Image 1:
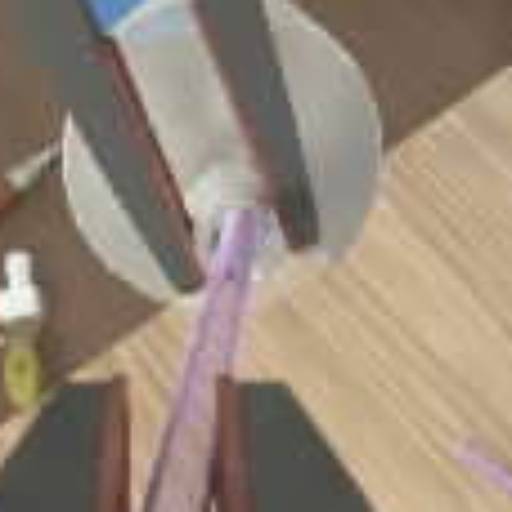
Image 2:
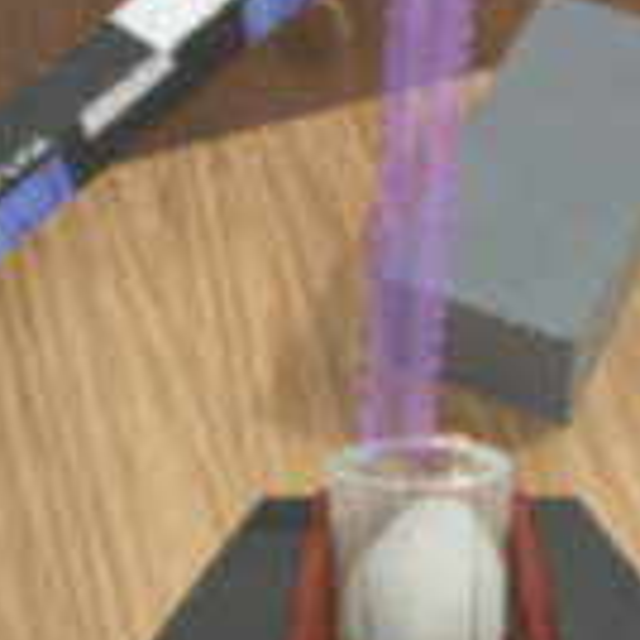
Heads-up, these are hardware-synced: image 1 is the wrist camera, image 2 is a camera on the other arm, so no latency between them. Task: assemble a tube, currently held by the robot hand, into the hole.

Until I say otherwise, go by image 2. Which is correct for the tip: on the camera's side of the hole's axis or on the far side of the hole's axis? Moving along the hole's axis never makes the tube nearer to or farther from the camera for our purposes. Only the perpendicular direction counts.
camera's side

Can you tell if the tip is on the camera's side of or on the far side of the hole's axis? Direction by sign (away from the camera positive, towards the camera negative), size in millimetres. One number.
-3.1

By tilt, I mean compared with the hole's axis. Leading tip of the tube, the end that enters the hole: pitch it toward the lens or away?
Toward the lens

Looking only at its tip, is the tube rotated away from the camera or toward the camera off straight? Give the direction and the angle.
Away from the camera, 2°

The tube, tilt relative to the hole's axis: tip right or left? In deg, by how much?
5° left

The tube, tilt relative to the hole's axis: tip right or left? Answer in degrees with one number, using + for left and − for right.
5

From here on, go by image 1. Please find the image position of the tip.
(243, 222)

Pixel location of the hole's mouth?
(239, 243)

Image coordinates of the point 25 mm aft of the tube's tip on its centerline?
(233, 265)

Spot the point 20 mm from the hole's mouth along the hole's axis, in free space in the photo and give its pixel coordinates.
(246, 279)

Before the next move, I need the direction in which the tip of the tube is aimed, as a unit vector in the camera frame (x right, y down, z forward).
[0.12, -0.31, 0.94]

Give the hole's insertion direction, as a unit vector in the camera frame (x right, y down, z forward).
[0.02, -0.31, 0.95]

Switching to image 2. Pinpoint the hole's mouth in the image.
(419, 459)

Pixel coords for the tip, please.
(392, 447)

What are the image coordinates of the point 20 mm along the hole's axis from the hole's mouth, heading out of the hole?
(418, 167)

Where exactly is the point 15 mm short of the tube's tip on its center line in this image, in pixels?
(411, 225)

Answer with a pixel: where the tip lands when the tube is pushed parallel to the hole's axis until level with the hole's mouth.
(392, 470)

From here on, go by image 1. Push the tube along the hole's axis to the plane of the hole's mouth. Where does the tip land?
(243, 219)
